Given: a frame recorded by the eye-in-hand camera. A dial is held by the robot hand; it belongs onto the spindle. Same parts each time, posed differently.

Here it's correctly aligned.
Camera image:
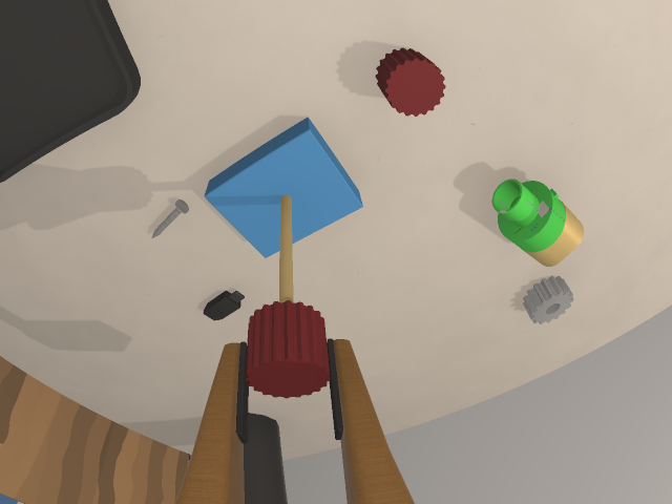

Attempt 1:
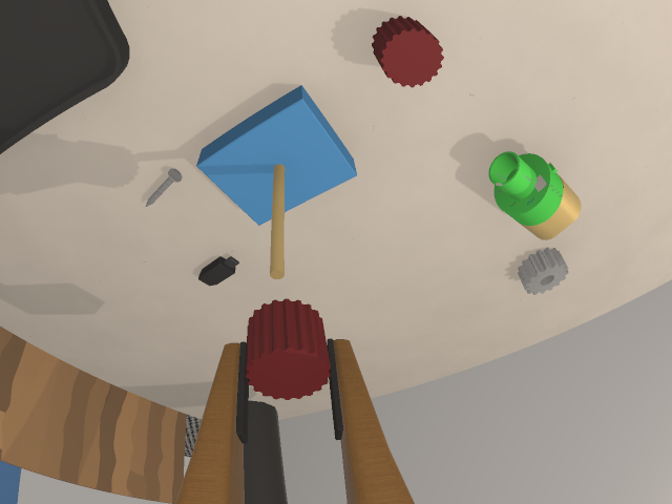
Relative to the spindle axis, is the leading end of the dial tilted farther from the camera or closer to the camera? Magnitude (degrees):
farther, 16°

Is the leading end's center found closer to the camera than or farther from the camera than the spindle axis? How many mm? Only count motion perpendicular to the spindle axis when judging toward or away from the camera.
farther, 5.1 mm
